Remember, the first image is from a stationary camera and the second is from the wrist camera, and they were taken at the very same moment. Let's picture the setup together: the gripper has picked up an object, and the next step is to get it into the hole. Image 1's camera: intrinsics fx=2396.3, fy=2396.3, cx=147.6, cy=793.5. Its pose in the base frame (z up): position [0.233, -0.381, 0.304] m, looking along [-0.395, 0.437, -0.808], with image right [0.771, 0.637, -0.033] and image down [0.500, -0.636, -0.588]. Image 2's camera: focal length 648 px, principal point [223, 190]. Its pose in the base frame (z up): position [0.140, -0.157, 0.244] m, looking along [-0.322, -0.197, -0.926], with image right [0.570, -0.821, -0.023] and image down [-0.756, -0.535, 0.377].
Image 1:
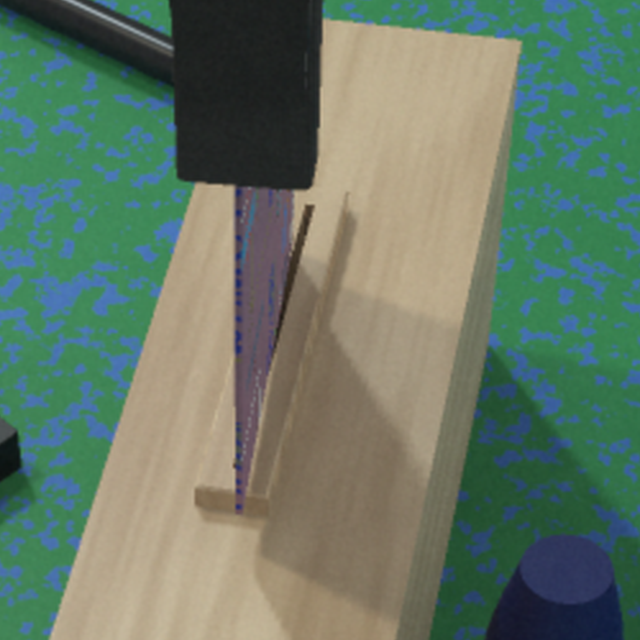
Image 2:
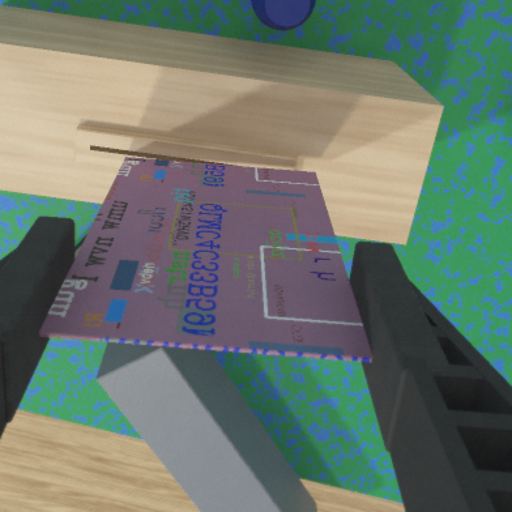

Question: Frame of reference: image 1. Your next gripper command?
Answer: Twist the object 3 deg clockwise, as seen from its rear end. Move the object 1 mm right and 10 mm farther from the camera. Then guide it straight in.
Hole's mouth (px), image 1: [275, 330]
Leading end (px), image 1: [265, 372]
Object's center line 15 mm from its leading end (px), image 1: [266, 290]
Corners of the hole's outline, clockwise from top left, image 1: [304, 208], [313, 209], [243, 464], [233, 462]
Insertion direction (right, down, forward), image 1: [0.03, 0.59, 0.81]
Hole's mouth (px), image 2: [184, 160]
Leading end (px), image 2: [220, 165]
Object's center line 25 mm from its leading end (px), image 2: [217, 200]
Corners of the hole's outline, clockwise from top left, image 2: [93, 145], [276, 170], [275, 175], [93, 150]
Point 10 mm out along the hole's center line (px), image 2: [181, 172]
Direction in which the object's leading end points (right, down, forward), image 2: [0.02, -0.38, 0.93]
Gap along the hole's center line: 2 mm
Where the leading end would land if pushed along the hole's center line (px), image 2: [220, 163]
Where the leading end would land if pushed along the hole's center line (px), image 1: [265, 381]
